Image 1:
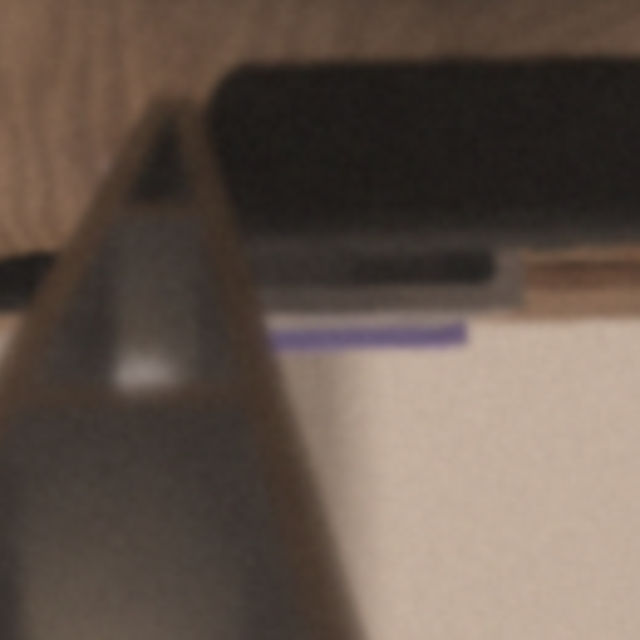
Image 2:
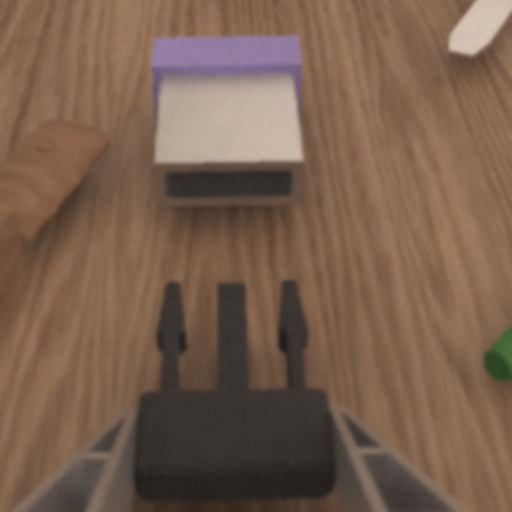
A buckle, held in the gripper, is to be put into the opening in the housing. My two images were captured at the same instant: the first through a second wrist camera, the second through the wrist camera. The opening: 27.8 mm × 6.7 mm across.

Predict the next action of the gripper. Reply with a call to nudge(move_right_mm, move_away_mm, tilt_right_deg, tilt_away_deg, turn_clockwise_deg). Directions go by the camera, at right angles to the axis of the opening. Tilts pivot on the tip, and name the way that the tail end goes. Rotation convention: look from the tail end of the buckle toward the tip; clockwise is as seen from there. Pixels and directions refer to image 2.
nudge(-0.1, 0.0, 0, 0, 0)
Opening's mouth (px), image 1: x=332, y=248
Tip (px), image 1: x=390, y=213
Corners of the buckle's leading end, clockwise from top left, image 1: x=215, y=174, x=562, y=166, x=566, y=252, x=217, y=260
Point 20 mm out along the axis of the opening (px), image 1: x=362, y=230
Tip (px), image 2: x=231, y=292
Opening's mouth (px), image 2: x=228, y=184
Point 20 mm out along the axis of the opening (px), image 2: x=229, y=241
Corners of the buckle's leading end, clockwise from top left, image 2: x=165, y=281, x=296, y=279, x=295, y=303, x=167, y=306
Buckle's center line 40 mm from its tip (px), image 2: x=234, y=459
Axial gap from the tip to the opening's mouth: 35.7 mm
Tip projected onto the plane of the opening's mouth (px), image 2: x=229, y=184
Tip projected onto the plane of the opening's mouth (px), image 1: x=330, y=248
